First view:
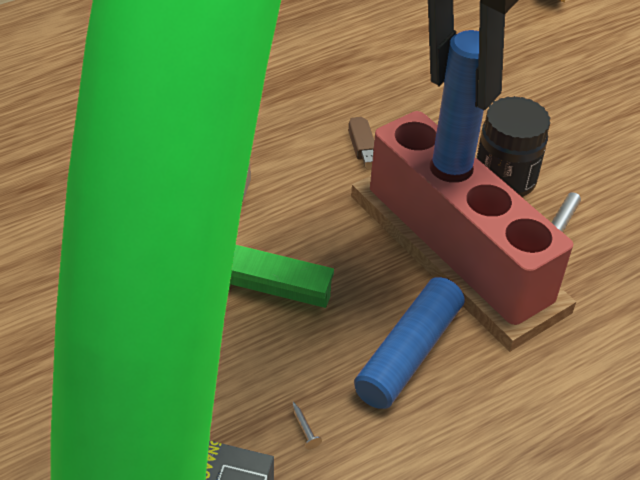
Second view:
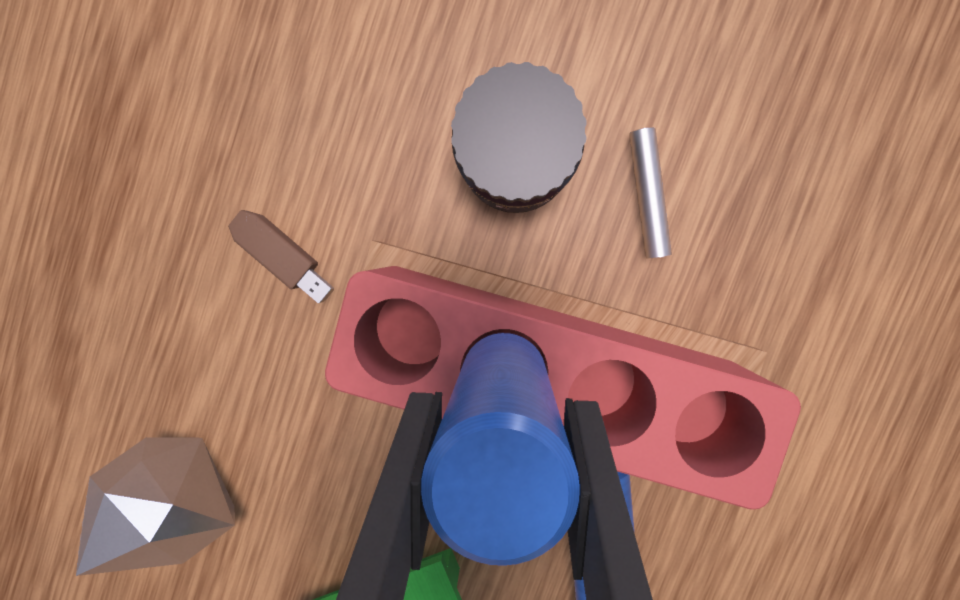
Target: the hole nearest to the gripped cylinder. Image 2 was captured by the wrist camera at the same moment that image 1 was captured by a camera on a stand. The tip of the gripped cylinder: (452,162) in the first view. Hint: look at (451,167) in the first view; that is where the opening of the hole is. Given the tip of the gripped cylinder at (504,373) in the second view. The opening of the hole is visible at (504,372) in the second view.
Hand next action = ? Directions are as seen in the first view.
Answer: It's lined up and straight, so push it straight in.

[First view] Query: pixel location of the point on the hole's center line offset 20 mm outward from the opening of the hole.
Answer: (455,143)

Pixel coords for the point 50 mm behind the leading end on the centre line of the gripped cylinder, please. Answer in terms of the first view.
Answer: (463,101)

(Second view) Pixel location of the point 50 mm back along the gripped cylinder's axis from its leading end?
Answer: (502,418)

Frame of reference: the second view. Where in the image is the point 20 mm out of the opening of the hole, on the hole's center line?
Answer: (503,387)

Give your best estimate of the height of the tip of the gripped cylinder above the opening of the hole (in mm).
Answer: 3.5 mm

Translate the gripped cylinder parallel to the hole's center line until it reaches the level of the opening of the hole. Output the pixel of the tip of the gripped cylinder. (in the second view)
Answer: (504,371)

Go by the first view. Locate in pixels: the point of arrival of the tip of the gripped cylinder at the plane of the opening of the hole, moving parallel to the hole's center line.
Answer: (452,166)
